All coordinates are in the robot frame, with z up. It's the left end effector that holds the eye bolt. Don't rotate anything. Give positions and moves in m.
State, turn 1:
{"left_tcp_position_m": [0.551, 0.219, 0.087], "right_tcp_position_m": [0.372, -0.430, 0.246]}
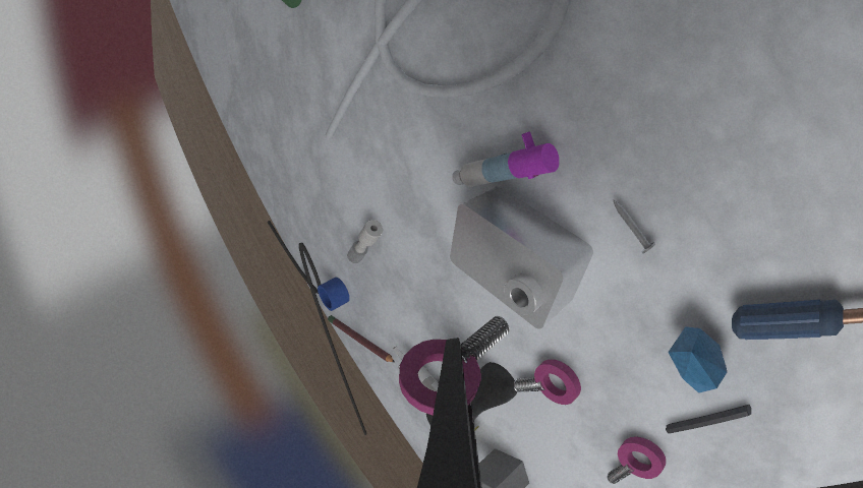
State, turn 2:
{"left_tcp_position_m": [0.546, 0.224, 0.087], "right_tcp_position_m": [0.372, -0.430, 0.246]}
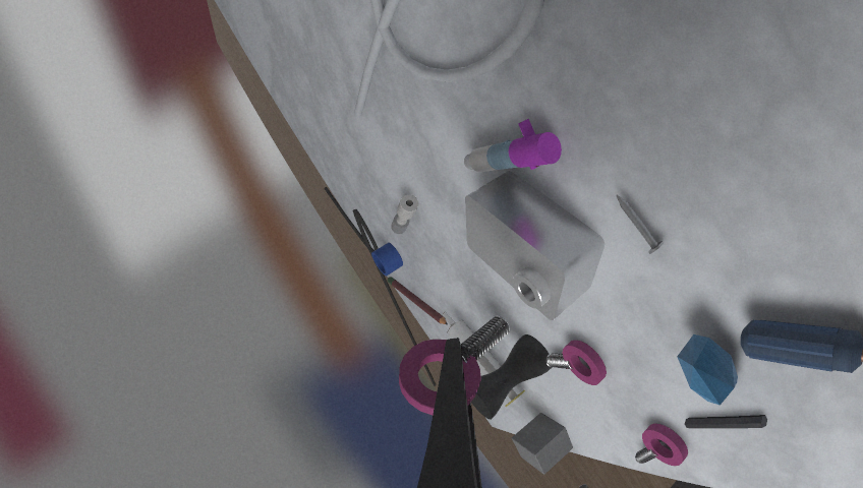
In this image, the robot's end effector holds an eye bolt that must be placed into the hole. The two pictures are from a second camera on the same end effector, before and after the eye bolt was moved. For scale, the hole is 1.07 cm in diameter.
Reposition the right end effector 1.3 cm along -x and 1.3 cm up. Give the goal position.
[0.359, -0.430, 0.259]
